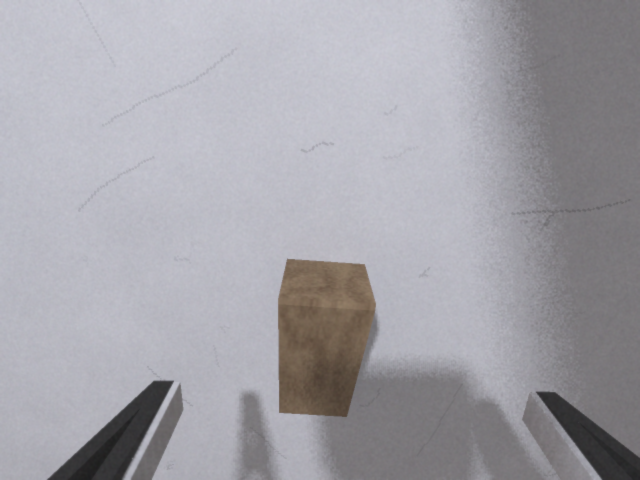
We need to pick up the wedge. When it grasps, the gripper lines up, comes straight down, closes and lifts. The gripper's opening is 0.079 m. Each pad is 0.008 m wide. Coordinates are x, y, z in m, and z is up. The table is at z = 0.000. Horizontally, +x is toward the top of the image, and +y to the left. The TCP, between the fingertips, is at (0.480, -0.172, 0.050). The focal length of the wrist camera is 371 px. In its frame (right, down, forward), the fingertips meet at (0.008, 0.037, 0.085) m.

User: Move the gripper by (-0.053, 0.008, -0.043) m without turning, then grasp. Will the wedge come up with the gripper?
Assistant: No.

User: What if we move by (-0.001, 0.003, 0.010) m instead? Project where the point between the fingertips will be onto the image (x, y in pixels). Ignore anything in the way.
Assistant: (345, 442)

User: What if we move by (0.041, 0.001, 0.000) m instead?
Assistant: (357, 230)
